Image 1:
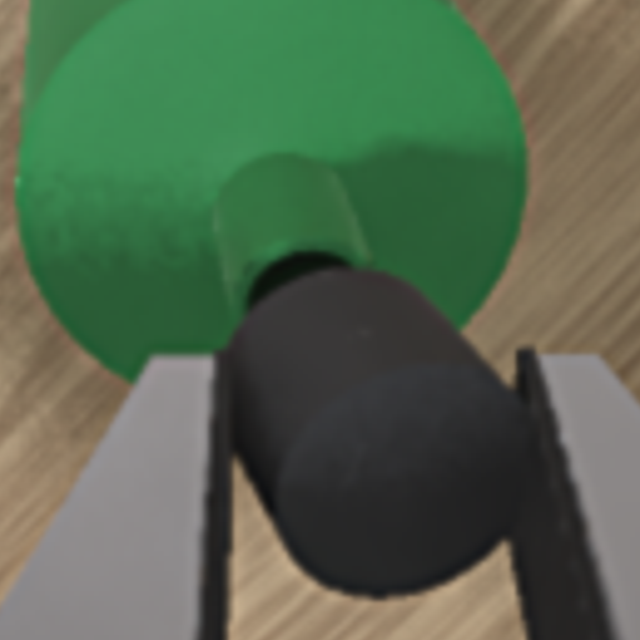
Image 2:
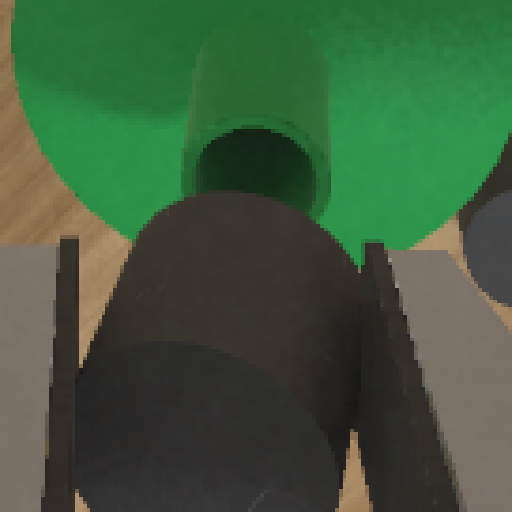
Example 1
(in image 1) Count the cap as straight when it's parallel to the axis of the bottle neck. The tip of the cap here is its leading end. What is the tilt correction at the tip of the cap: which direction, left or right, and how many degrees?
Right, 10°
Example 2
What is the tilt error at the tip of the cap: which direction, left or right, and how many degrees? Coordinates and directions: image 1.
Left, 10°
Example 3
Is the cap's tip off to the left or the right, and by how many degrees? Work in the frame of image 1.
The left, 10°
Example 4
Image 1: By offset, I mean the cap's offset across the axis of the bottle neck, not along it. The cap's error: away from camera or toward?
Toward the camera.
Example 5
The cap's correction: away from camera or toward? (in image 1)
Away from the camera.
